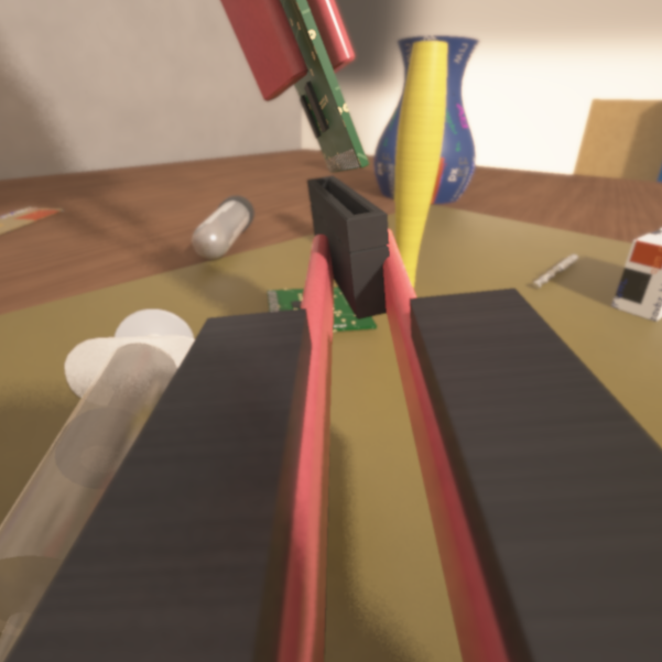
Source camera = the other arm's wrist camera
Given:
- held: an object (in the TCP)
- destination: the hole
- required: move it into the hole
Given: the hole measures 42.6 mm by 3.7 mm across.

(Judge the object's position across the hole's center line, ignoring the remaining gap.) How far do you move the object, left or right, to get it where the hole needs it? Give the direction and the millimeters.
2.4 mm left
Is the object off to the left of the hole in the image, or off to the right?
It's off to the right.
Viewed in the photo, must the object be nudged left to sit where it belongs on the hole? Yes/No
Yes
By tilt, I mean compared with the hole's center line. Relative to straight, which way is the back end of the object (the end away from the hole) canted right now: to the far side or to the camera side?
Far side
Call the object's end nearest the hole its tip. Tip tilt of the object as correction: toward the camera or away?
As correction, the tip should be tilted 8° away from the camera.
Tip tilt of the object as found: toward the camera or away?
As found, the tip is tilted 8° toward the camera.
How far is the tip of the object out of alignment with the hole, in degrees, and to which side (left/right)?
17 degrees, right
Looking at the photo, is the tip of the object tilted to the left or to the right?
To the right.
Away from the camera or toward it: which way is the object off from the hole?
toward
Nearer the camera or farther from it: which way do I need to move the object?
Farther from it.
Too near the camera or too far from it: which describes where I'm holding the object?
Too near the camera.
